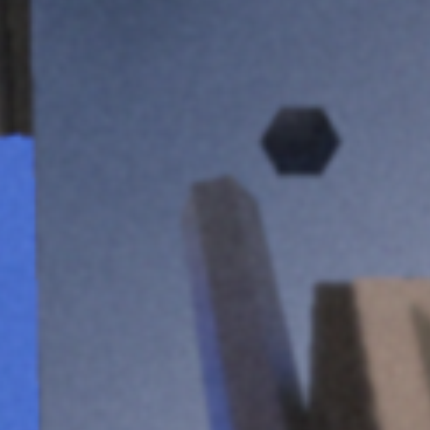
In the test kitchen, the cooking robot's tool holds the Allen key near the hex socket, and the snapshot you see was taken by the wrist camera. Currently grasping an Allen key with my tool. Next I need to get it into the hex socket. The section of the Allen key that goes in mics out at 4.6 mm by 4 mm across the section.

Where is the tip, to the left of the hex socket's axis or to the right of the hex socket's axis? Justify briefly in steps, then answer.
Tip at (218, 208), hex socket at (300, 142)
Gap along the axis ≈ 15.2 mm
Pushed straight in, it lands at (210, 144)
Its miss has a component of 89.8 px to the left
Scale that way ≈ 15.63 px/mm
Offset = 89.8 / 15.63 = 5.7 mm
So: Left
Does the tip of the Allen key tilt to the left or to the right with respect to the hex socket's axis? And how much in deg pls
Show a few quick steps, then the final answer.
Tip at (218, 208)
20 mm back along its center line: (245, 352)
If it were straight, that would be at (231, 319)
The difference has a component of 14.8 px to the right
At about 20.37 px/mm, that's 14.8 / 20.37 = 0.7 mm
Its rear end leans asin(0.7 / 20) = 2° that way, so its tip points to the left
So: Left, 2°
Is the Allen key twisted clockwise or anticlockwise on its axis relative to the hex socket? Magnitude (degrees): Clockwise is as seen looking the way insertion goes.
Anticlockwise, 14°
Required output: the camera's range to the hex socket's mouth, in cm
14.2 cm
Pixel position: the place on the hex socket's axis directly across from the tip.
(318, 206)
